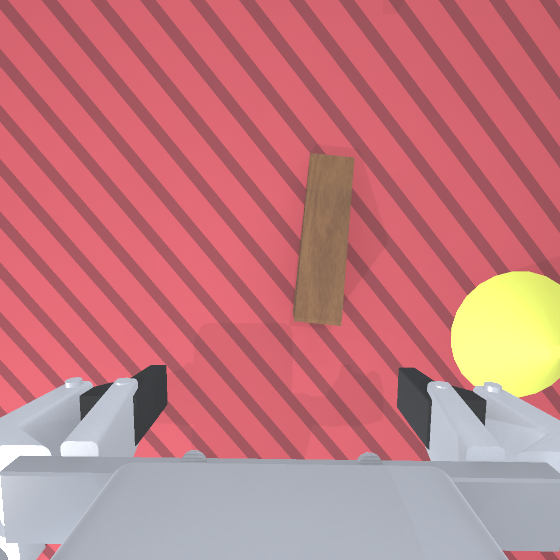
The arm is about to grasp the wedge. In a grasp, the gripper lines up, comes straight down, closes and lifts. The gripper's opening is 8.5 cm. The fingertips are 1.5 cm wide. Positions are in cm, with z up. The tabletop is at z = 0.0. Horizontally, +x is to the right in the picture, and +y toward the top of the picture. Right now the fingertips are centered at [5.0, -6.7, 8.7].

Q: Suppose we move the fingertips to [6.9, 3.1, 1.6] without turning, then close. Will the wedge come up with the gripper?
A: No.
